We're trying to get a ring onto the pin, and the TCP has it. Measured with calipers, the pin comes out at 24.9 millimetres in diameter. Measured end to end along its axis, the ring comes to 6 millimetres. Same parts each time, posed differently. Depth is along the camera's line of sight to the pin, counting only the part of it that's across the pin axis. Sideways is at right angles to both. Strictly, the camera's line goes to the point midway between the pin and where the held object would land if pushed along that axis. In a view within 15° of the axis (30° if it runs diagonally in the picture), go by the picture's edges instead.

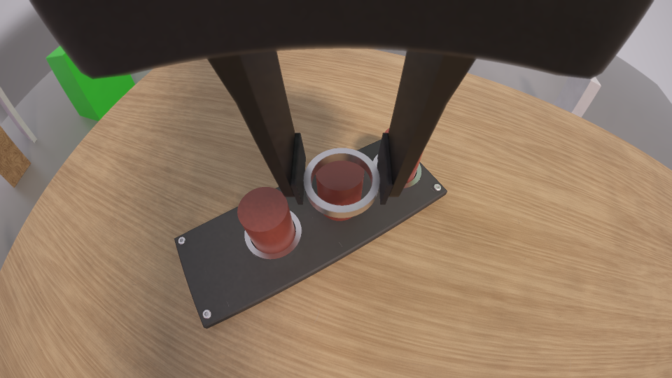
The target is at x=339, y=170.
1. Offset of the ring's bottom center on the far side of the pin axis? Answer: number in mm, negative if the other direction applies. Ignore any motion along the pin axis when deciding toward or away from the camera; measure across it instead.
-17.4

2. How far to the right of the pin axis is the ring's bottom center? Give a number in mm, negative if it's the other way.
0.9

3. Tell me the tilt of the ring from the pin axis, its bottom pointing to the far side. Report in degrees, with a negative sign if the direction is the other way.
4

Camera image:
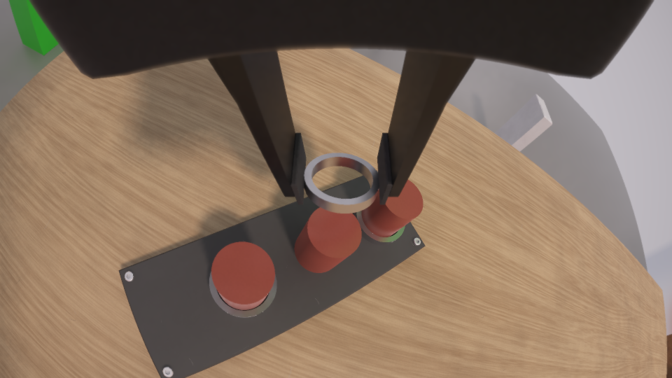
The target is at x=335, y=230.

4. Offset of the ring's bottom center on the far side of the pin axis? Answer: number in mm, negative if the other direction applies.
14.5

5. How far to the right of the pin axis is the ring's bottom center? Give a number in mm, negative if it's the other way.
-9.9

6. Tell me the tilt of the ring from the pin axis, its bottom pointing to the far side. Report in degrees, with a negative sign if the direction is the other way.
-7

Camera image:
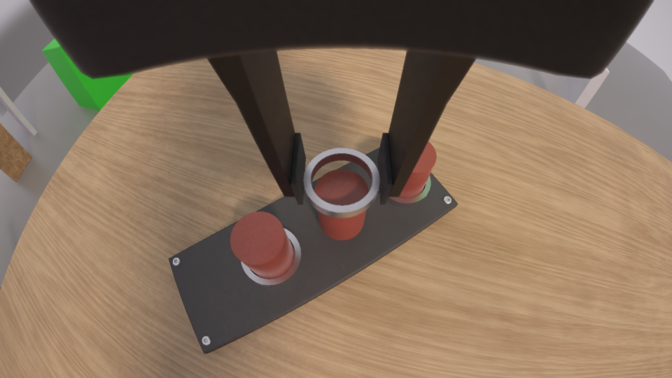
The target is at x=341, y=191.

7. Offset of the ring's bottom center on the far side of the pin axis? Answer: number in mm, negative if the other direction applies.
0.0

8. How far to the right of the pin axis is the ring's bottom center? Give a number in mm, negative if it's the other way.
0.0

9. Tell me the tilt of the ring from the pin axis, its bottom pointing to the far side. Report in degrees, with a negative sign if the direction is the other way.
0

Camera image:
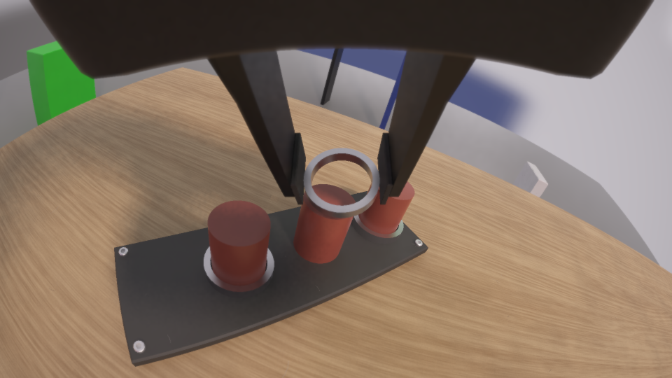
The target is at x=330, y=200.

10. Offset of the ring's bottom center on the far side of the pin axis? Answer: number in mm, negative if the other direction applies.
0.6

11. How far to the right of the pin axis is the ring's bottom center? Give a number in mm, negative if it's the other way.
2.6

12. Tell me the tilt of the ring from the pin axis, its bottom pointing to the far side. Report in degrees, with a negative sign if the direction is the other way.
26

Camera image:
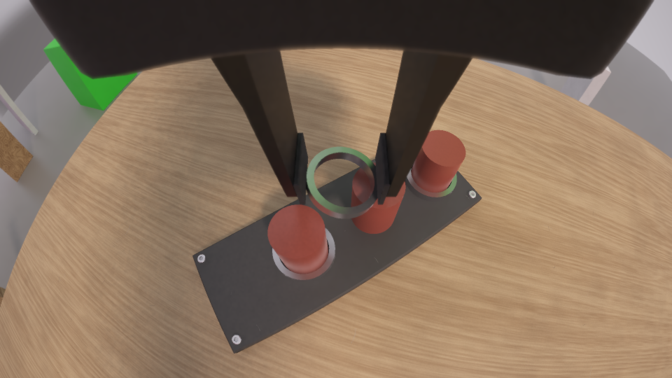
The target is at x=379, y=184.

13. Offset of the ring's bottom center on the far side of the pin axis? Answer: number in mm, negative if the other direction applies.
-5.3

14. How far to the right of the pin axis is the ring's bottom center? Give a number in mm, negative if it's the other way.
-16.7

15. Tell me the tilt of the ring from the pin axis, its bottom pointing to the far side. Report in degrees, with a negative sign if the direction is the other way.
2

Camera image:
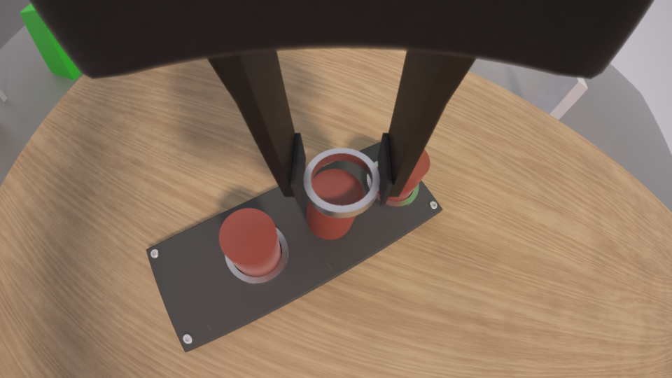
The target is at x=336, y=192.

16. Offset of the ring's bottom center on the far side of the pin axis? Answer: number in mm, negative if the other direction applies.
2.3

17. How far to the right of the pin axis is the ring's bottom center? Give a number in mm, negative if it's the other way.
1.2

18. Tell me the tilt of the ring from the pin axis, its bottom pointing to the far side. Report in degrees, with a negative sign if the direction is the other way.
0

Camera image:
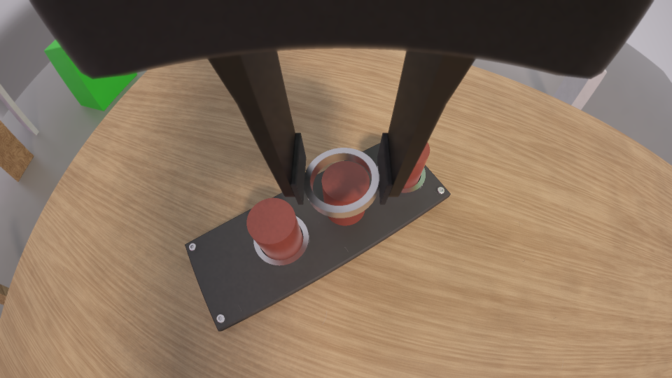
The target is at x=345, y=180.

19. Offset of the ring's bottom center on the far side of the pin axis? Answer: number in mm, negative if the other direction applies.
-13.6

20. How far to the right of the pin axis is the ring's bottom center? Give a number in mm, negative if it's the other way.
-1.6

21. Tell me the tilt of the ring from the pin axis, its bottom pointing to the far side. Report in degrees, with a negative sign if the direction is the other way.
1

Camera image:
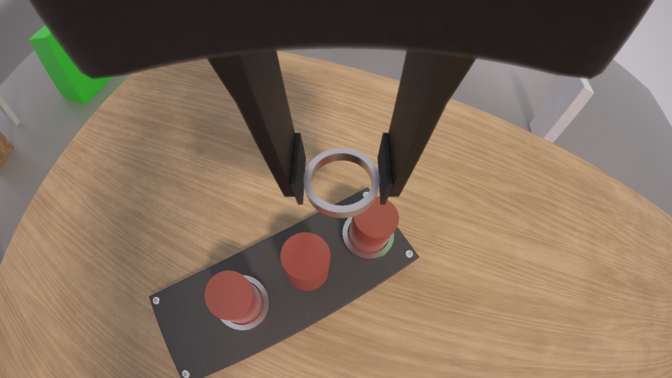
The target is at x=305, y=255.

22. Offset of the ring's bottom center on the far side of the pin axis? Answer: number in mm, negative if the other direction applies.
24.1

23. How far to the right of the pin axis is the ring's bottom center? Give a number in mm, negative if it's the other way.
15.1

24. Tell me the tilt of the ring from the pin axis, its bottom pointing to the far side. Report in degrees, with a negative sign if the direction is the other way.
0
